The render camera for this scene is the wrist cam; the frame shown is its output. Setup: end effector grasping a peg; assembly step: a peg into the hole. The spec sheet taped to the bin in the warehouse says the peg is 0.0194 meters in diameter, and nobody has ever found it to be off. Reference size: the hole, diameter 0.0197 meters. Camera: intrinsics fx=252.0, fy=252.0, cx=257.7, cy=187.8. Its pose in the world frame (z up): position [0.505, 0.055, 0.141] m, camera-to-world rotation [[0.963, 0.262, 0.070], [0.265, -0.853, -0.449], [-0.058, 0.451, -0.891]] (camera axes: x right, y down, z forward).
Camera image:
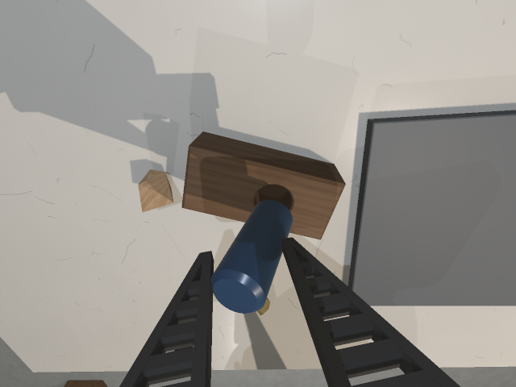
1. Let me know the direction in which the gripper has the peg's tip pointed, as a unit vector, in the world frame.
[0.24, 0.10, -0.97]
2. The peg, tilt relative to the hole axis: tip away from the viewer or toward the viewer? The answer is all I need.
Toward
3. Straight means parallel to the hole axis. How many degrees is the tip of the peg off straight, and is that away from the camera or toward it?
2°, toward the camera
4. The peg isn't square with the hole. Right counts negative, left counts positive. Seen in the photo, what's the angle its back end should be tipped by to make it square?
-15°
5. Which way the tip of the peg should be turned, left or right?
It should be turned to the left.
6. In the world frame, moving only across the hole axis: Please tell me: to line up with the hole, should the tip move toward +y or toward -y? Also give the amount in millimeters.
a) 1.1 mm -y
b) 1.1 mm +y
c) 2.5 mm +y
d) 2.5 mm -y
b
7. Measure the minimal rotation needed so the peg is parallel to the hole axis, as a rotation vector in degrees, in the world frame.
[-6, 14, 0]
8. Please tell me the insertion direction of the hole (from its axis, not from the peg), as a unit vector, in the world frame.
[0.00, 0.00, -1.00]
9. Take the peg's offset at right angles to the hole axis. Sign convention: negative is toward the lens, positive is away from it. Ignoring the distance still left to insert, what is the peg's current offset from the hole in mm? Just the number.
1.2
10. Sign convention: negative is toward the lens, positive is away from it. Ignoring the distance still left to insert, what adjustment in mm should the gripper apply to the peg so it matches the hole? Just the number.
-1.2
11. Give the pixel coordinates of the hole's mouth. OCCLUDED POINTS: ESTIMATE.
x=273, y=202
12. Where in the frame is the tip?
x=273, y=215
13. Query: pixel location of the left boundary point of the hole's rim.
x=254, y=201
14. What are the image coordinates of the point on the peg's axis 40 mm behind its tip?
x=243, y=278
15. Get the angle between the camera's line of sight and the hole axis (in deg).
30°
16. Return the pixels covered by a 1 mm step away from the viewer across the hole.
1.7
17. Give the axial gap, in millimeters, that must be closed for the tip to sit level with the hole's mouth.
10.8 mm
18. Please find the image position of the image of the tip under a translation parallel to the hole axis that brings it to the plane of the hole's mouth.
x=273, y=204
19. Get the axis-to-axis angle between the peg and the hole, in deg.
15°
